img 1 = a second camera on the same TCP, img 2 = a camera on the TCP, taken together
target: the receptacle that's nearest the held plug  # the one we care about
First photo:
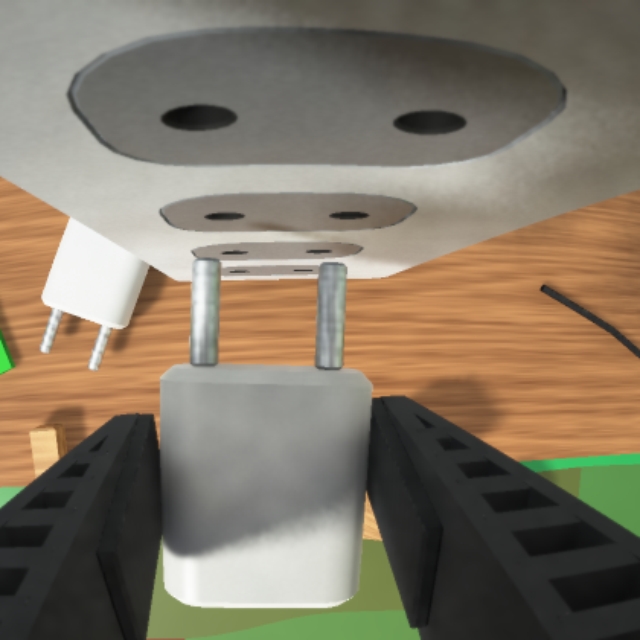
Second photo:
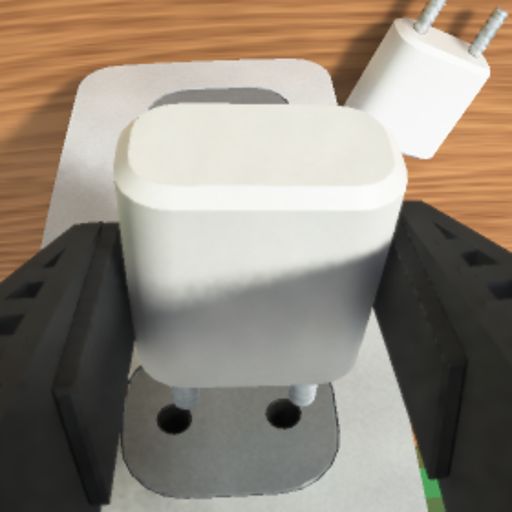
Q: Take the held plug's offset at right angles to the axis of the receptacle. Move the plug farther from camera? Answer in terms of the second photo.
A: Yes
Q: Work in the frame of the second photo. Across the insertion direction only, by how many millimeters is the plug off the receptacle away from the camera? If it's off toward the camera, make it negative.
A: -1 mm
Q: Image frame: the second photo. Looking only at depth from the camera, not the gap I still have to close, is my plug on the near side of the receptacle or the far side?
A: It's on the near side.
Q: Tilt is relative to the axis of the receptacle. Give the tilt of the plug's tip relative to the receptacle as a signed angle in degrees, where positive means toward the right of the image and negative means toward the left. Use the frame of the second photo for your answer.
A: -3°
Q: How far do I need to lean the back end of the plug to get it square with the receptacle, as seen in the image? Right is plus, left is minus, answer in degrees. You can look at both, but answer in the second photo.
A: -3°
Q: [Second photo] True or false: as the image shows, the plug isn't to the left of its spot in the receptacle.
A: True
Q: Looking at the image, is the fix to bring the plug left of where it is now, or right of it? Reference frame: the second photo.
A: The fix is to bring it left.
